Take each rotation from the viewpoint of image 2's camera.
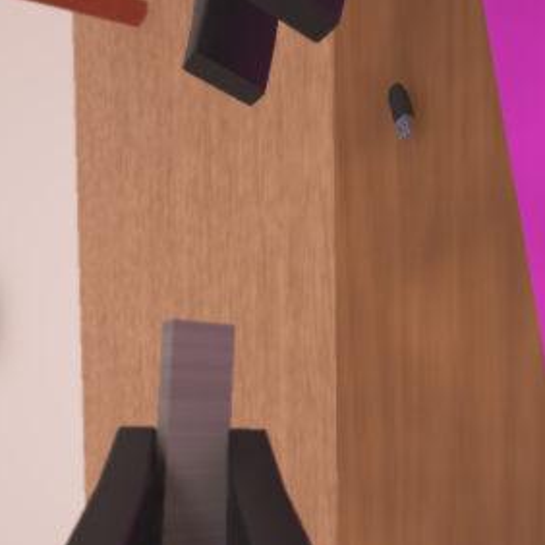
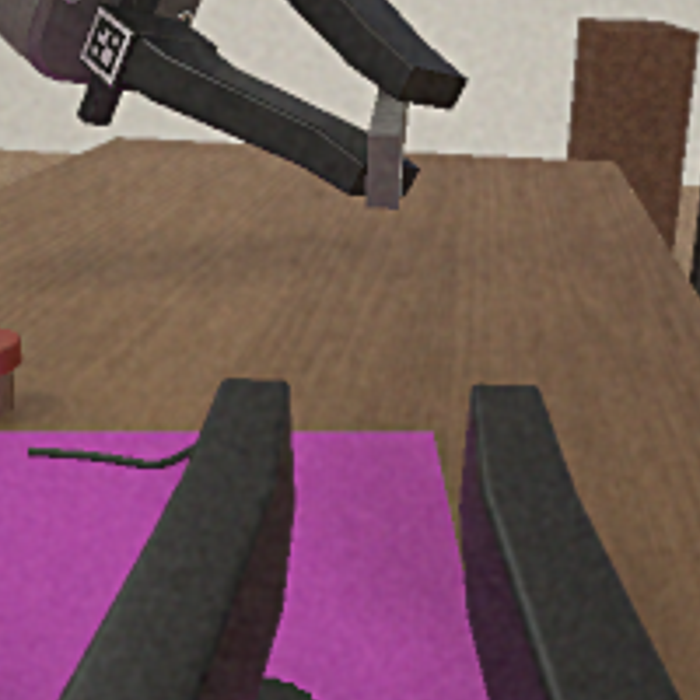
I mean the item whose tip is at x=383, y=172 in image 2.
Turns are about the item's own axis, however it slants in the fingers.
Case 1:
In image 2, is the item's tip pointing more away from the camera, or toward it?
Toward
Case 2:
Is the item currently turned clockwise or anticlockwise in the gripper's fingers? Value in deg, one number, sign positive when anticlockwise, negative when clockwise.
25
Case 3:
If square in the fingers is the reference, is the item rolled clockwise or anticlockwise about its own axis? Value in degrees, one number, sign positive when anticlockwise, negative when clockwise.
25
